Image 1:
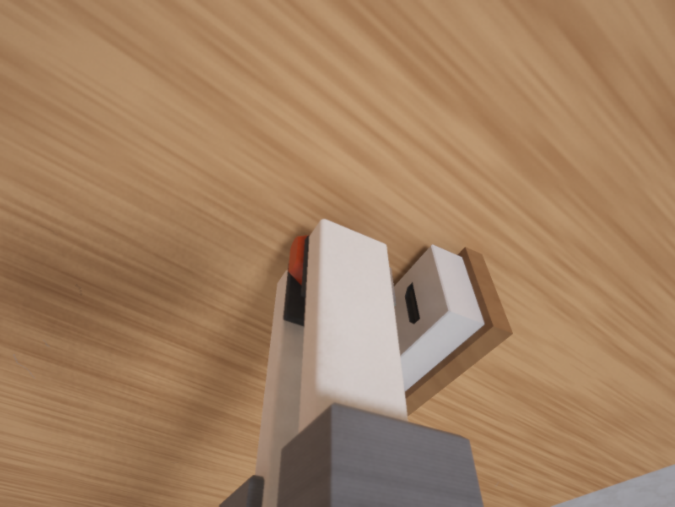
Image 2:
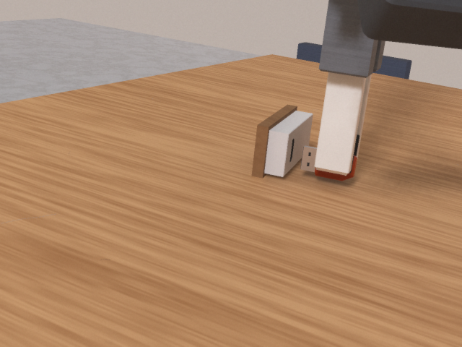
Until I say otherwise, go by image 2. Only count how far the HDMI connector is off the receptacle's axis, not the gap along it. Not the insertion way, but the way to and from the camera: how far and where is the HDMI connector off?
1 mm too far from the camera
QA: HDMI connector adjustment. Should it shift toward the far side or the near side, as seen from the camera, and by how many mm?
Near side, 1 mm
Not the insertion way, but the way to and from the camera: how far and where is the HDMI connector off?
1 mm too far from the camera
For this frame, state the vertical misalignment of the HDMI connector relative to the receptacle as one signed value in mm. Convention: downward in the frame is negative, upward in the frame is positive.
-3 mm
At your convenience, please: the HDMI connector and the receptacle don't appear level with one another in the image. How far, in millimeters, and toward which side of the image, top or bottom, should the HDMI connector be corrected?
Toward the top, 3 mm
